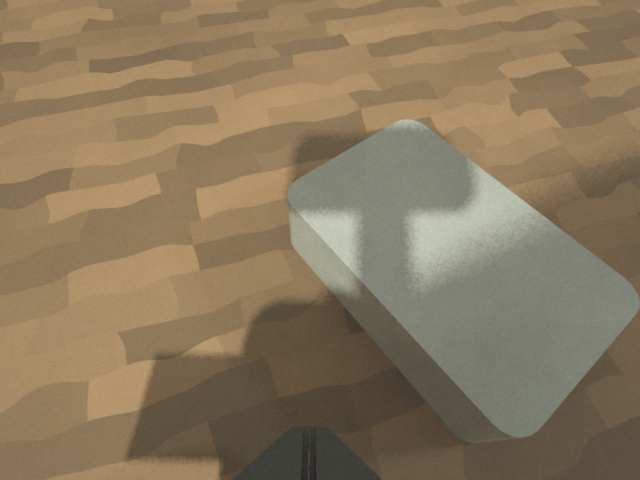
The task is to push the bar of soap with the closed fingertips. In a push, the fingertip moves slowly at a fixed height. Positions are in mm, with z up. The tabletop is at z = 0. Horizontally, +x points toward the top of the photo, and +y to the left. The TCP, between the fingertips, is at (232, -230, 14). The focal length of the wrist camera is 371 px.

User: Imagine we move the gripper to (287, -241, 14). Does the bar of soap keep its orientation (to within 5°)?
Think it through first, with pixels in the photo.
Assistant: The push goes from (309, 438) to (345, 240).
In the photo, it goes mostly up.
The center of mass is at (437, 261).
The push's line passes left of the center of mass.
Pushing up, left of the center of mass, turns it clockwise.
Answer: No.
